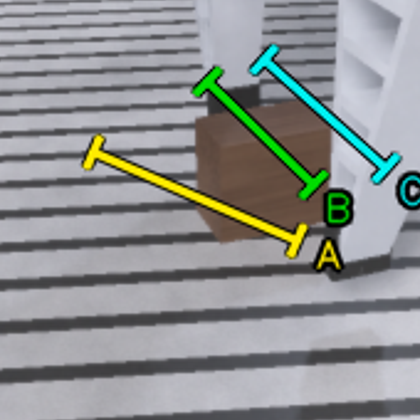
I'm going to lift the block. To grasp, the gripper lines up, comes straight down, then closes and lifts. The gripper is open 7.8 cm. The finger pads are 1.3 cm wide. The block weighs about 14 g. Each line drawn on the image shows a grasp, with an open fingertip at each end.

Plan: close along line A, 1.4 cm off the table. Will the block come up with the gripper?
No
